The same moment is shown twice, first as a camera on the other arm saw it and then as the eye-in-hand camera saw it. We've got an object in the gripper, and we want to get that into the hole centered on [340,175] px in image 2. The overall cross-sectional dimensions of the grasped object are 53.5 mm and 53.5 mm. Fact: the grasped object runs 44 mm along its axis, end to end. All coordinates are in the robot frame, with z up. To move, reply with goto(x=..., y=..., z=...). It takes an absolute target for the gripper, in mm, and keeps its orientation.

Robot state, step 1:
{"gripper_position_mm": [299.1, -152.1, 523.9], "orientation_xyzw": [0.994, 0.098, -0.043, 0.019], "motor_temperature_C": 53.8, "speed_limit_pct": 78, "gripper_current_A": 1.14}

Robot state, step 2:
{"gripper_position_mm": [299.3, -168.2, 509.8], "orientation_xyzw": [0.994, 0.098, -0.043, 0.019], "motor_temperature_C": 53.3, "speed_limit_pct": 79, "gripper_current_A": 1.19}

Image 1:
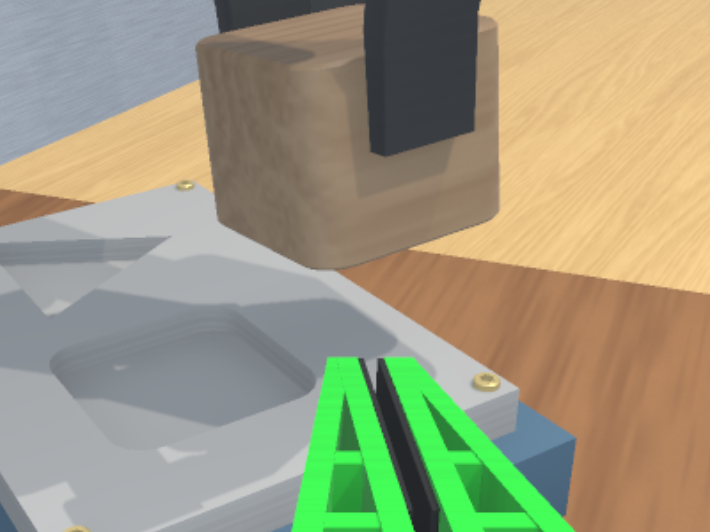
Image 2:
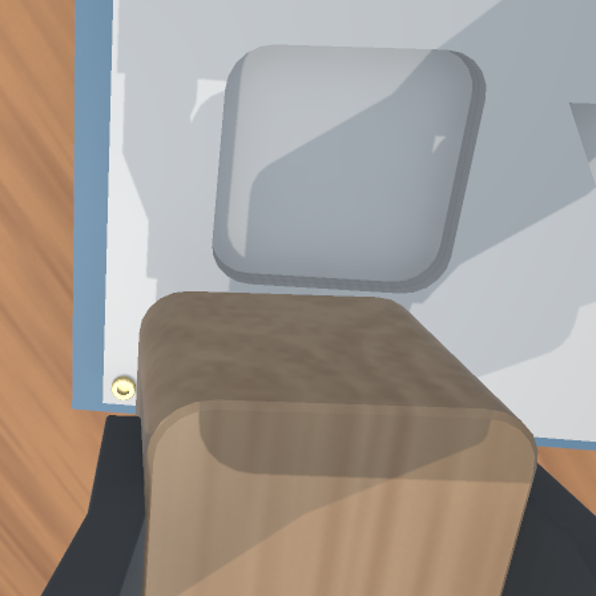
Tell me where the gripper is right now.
[299.3, -168.2, 509.8]
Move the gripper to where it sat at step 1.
goto(x=299.1, y=-152.1, z=523.9)
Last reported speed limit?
79%
